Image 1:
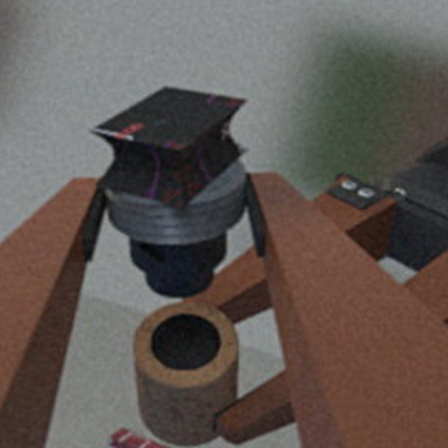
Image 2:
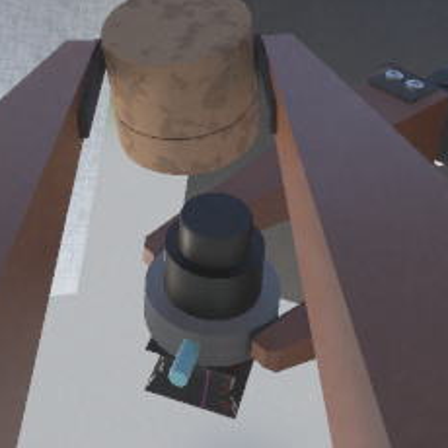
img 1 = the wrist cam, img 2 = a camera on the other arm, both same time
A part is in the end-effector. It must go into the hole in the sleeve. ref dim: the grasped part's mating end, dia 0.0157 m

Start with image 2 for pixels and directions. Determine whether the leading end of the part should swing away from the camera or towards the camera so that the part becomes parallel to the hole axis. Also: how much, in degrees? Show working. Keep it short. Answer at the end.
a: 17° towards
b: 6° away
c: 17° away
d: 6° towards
Leading end at [216, 214]
30 mm back along its center line: [210, 322]
If it were straight, that would be at [227, 310]
The difference has a component of 11.2 px towards the camera
At about 3.74 px/mm, that's 11.2 / 3.74 = 3.0 mm
Its rear end leans asin(3.0 / 30) = 6° that way, so its leading end points away from the camera
Answer: d

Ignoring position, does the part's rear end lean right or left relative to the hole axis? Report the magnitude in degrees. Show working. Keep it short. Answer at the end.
Leading end at [216, 214]
30 mm back along its center line: [210, 322]
If it were straight, that would be at [227, 310]
The difference has a component of 18.8 px left
At about 4.41 px/mm, that's 18.8 / 4.41 = 4.3 mm
Its rear end leans asin(4.3 / 30) = 8° that way, so its leading end points right
Answer: left, 8°

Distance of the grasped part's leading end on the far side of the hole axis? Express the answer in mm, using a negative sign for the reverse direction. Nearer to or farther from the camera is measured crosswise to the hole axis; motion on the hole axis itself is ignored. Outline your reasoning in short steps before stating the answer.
Image 2: leading end at [216, 214], hole at [189, 127]
Image 1: leading end at [179, 278], hole at [185, 341]
Let g be the gap along the axis, d the offset away from image 2's camera, and s the offset to the right in image 2
s ≈ 3.4 mm
In image 2 it looks 18.6 mm out along the axis: 0.78 g - 0.63 d + 0.01 s = 18.6
In image 1 it looks -0.7 mm across the axis (right is positive): -0.81 d + 0.59 s = -0.7
Solving: g = 26.5 mm, d = 3.3 mm
Answer: 3.3

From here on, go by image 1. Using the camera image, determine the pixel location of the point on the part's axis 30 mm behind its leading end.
[174, 157]

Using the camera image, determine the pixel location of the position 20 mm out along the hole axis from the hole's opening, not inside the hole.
[183, 283]

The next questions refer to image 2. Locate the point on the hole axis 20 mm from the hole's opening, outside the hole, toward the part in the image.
[199, 205]

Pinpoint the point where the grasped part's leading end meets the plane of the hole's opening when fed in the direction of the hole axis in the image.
[205, 114]

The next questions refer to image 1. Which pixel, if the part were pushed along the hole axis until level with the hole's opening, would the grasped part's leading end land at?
[183, 356]

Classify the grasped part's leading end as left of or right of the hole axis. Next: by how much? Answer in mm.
left, 0.7 mm

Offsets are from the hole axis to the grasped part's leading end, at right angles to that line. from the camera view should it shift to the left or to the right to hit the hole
to the right
